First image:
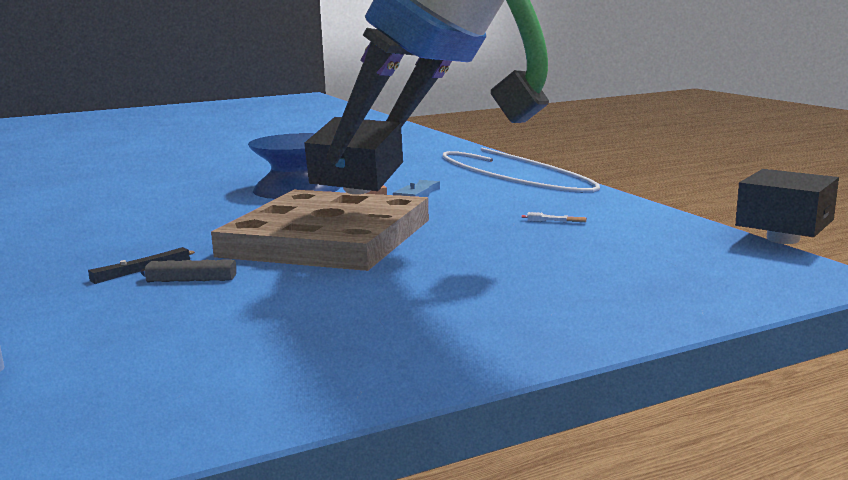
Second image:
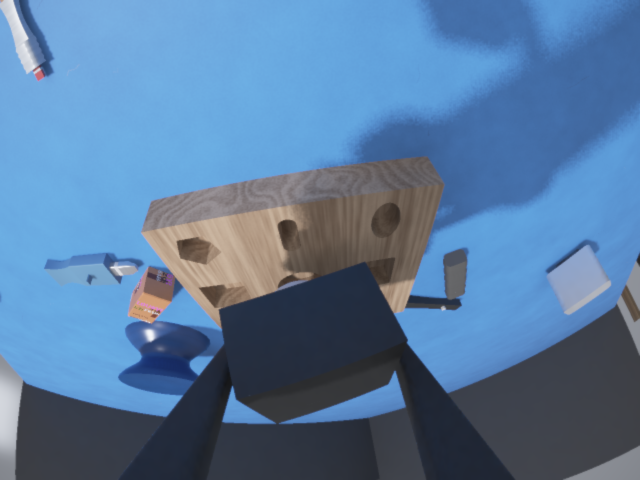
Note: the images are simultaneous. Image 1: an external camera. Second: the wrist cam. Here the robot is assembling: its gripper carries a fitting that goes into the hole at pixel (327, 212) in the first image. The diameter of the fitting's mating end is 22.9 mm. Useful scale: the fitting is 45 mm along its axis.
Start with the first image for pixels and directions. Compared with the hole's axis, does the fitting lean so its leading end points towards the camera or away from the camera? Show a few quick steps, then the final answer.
If it were straight, the fitting would be seen about 77° from end-on
It's seen about 65° from end-on
Its back end leans 77 - 65 = 12° towards the camera, so its leading end points away from the camera
So: away
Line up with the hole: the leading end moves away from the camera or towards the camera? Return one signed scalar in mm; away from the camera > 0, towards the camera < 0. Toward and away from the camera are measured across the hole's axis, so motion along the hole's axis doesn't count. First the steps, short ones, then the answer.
The first image: leading end at (358, 188), hole at (327, 212)
The second image: leading end at (294, 296), hole at (302, 285)
Let g be the gap along the axis, d the offset away from the first image's camera, and s the offset to the right in the first image
s ≈ 24.3 mm
In the first image it looks 16.8 mm out along the axis: 0.97 g + 0.26 d - 0.01 s = 16.8
In the second image it looks -3.7 mm across the axis (right is positive): -0.87 d - 0.49 s = -3.7
Solving: g = 20.1 mm, d = -9.4 mm
So: +9.4
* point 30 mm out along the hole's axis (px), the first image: (325, 174)
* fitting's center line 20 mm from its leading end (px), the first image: (356, 163)
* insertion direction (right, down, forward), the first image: [0.03, 0.95, 0.30]
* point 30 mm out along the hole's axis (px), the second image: (308, 337)
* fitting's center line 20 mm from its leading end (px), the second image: (308, 336)
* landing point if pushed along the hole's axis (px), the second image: (290, 258)
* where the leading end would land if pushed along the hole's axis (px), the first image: (359, 214)
